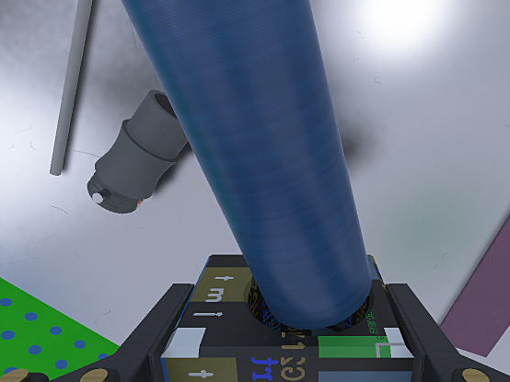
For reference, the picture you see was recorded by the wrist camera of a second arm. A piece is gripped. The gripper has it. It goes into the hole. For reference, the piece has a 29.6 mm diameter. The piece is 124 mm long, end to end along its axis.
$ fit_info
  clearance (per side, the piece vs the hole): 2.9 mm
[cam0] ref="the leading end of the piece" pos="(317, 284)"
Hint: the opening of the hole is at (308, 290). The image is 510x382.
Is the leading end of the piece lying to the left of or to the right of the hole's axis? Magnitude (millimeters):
2.5 mm right
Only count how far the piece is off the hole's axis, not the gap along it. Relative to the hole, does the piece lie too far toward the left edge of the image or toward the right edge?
It lies too far toward the right edge.
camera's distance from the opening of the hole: 10.4 cm
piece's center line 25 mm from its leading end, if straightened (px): (319, 198)
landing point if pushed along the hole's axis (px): (317, 299)
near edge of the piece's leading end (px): (320, 328)
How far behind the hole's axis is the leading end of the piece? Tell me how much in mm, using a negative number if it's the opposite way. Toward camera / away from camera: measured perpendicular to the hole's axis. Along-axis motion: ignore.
-4.1
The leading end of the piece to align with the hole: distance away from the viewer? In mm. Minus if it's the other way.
4.1
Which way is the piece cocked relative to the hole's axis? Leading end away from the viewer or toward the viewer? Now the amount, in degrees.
12° away
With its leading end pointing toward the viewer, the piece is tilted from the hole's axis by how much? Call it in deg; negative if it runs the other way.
-12
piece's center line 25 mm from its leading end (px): (292, 210)
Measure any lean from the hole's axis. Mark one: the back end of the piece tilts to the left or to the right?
left
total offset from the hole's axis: 4.8 mm
